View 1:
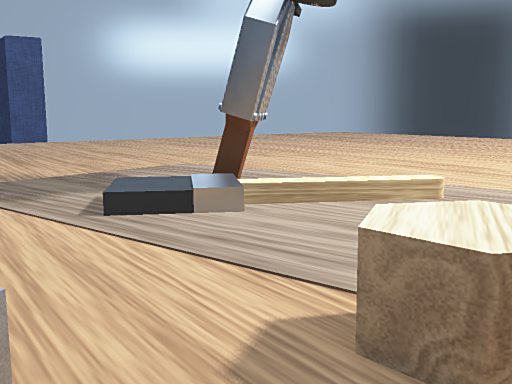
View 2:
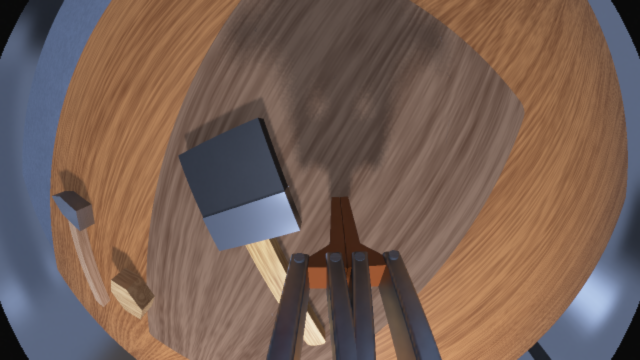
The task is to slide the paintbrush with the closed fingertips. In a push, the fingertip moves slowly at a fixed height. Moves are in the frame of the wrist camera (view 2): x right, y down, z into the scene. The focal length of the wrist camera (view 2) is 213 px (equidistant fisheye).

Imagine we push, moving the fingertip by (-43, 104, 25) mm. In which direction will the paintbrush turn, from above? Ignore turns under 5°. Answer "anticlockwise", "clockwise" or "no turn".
clockwise
